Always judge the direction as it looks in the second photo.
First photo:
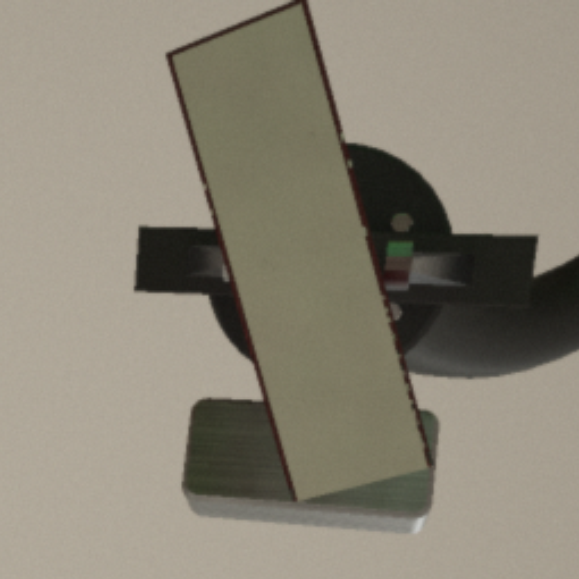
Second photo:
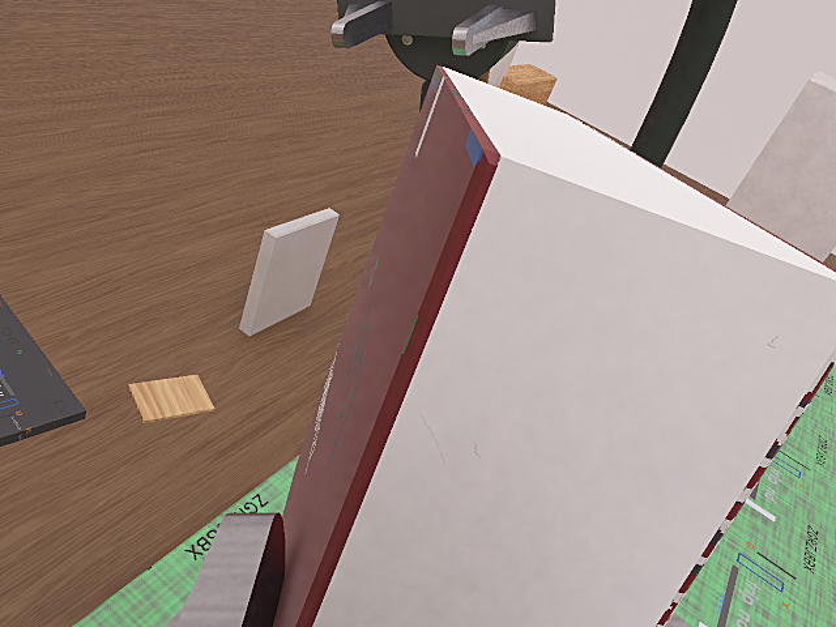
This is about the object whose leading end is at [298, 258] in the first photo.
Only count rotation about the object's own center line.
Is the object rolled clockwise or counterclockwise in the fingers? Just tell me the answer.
Clockwise
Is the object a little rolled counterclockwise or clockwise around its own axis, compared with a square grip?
Clockwise
